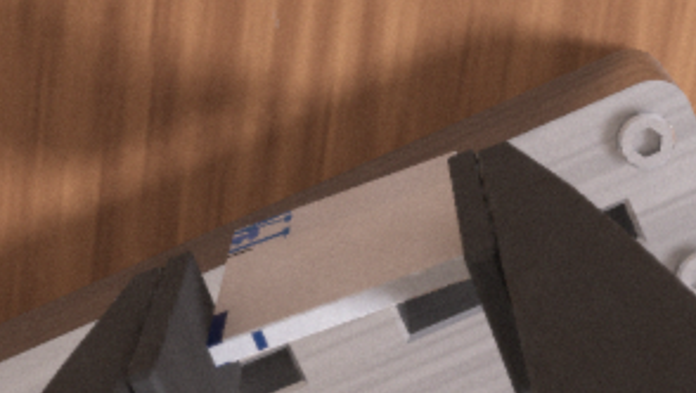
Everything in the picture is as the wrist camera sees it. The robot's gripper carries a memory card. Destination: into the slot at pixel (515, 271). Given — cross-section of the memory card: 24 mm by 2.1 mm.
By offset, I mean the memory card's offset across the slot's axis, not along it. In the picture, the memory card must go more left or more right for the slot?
More right

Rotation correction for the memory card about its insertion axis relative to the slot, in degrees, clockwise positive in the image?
-4

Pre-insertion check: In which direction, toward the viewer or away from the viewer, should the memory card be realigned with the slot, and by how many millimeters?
Away from the viewer, 10.5 mm

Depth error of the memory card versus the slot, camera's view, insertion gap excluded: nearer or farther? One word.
nearer
